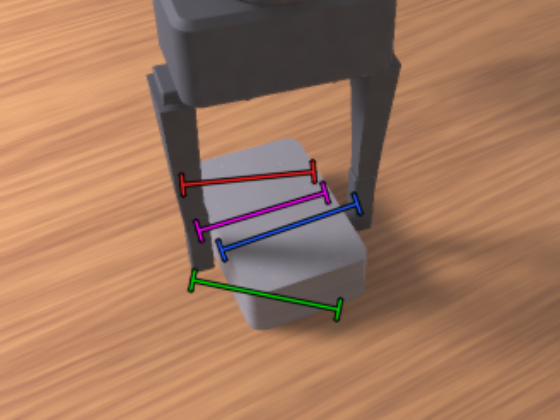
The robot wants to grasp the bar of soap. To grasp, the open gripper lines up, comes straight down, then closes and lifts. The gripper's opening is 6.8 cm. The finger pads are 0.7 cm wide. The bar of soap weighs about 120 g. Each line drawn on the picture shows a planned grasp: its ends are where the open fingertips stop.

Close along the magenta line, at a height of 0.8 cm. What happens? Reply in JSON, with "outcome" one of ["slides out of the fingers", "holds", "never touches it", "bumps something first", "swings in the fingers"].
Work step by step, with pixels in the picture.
Open fingertips: [198, 230] and [325, 192]
Way in: clear.
The fingers overlap it by 1.9 cm from their tips.
Width at the pads: 5.8 cm
Once gripped, the pads press on it head-on.
Weight: about 120 g
Center of mass: [275, 228], 1.8 cm horizontally from the middle of where it's gripped
The pads can hold that.
Answer: {"outcome": "holds"}
